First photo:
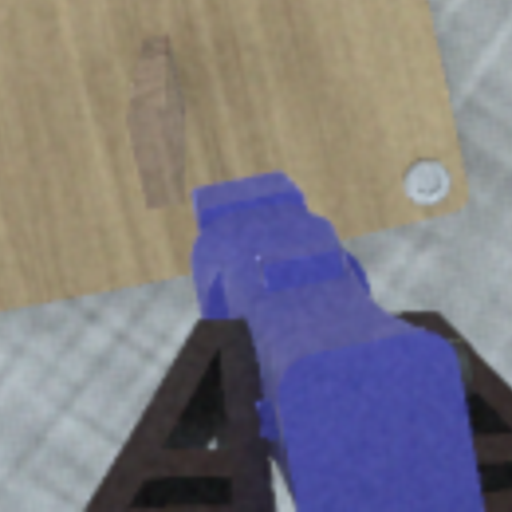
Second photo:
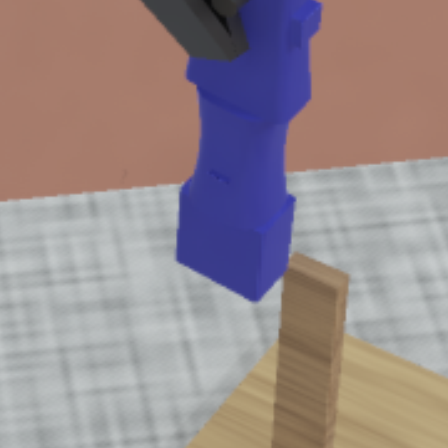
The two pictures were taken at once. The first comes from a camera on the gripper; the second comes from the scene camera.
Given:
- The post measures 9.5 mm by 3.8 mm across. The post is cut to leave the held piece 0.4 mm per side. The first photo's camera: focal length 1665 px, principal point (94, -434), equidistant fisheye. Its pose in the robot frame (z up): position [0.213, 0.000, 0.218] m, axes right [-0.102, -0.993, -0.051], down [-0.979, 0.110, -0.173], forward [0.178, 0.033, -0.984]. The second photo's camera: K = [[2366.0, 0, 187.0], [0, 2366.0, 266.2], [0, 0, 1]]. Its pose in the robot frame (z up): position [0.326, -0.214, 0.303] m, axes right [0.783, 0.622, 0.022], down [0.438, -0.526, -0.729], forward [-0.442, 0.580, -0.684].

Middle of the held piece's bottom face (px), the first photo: (251, 253)
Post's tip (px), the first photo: (155, 159)
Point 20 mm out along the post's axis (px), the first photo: (152, 202)
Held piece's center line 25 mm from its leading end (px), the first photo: (277, 301)
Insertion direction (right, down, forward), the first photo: [0.05, 0.17, 0.98]
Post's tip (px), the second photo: (316, 270)
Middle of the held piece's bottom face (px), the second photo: (231, 265)
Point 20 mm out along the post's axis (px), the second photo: (324, 169)
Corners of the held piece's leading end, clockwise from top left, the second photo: (207, 225), (289, 268), (256, 305), (173, 261)
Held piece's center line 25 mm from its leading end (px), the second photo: (242, 147)
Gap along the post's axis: 1 mm
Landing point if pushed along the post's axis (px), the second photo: (231, 269)
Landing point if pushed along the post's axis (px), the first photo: (250, 251)
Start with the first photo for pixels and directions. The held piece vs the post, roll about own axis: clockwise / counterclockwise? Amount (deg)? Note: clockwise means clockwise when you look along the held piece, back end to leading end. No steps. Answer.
2° clockwise
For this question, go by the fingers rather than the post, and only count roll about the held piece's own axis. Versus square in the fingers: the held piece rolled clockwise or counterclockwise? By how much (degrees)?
10° counterclockwise
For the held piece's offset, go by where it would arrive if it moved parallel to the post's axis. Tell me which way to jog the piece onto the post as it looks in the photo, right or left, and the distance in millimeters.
Left, 9 millimeters
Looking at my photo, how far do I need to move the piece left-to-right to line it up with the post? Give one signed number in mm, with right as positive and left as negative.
-9 mm
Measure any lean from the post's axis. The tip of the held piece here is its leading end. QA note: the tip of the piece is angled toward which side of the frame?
Left
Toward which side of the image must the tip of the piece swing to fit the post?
Right
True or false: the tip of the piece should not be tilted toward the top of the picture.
False
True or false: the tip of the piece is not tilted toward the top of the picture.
True
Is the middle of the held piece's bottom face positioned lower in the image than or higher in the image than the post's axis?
Lower
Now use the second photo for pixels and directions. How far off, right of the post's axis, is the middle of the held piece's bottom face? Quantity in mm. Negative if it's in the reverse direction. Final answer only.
-13
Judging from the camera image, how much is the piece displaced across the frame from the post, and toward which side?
13 mm toward the left
